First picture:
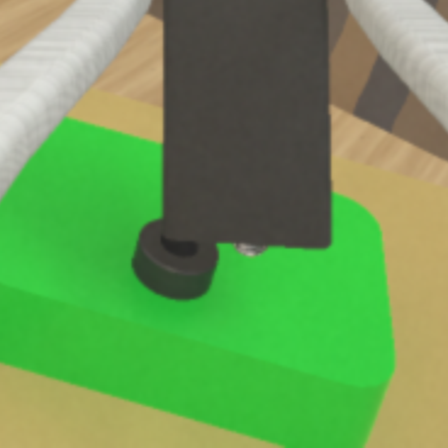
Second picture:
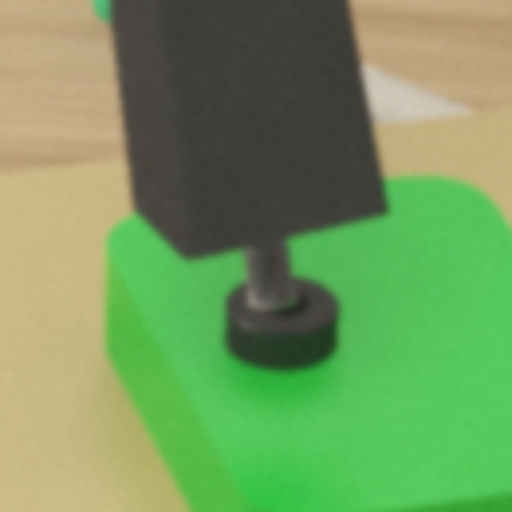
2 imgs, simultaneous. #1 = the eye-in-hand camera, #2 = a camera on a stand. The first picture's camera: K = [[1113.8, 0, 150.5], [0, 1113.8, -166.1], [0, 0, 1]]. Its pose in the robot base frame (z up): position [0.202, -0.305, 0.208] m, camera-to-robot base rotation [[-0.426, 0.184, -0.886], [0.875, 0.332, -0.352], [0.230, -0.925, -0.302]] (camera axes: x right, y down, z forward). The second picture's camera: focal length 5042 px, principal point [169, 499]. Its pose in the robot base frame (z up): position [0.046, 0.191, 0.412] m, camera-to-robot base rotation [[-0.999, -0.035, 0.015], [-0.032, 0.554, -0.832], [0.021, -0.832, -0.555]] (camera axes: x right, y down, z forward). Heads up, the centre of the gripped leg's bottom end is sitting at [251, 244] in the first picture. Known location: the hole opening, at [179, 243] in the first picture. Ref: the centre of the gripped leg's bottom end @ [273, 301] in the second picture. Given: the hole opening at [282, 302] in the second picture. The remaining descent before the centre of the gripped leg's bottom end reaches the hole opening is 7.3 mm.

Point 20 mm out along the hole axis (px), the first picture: [208, 146]
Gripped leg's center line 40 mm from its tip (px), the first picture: [249, 38]
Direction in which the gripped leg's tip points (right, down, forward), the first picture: [0.04, 0.93, 0.37]
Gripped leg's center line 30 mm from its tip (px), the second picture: [237, 66]
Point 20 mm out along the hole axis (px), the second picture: [287, 162]
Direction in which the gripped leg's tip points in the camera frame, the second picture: [0.15, 0.92, 0.35]
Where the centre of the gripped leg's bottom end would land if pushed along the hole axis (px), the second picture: [271, 352]
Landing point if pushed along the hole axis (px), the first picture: [240, 279]
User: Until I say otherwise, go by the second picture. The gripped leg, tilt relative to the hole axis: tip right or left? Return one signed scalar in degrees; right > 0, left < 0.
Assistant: 10
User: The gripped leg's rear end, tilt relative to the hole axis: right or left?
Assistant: Left
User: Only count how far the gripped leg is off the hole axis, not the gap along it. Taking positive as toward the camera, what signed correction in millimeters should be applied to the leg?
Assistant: -12.0 mm
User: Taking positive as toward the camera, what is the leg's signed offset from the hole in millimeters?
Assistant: +12.0 mm
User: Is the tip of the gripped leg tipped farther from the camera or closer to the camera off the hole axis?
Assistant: Closer
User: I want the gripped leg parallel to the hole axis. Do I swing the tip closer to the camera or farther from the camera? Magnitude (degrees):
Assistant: Farther, 12 deg
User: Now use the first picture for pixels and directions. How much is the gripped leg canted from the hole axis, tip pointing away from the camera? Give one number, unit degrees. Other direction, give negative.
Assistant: 8
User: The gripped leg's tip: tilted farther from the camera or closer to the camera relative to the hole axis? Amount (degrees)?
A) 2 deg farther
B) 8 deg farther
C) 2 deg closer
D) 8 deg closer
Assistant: B
